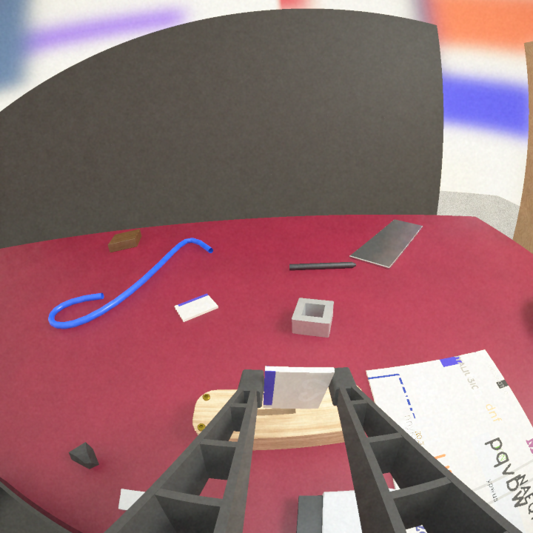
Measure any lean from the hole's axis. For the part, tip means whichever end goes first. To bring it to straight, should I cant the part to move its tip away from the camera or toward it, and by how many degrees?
Tip toward the camera, 9.2°
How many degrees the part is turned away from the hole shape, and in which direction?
3.3° clockwise
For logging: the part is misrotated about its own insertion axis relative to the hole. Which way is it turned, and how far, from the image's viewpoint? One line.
clockwise 3.3 degrees
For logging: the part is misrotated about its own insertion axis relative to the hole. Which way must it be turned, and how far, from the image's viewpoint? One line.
counterclockwise 3.3 degrees
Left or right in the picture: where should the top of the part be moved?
Left
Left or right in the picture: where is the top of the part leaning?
Right
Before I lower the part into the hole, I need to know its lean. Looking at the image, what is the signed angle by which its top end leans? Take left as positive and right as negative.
-5.7°
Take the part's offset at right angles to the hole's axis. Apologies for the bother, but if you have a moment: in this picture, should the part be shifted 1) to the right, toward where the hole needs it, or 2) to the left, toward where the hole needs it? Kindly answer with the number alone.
2
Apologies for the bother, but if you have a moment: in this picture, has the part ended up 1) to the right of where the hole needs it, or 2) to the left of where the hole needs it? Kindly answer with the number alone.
1
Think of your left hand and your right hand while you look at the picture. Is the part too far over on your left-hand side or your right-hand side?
It's too far over on the right-hand side.
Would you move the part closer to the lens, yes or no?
No
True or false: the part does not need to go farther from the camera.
False
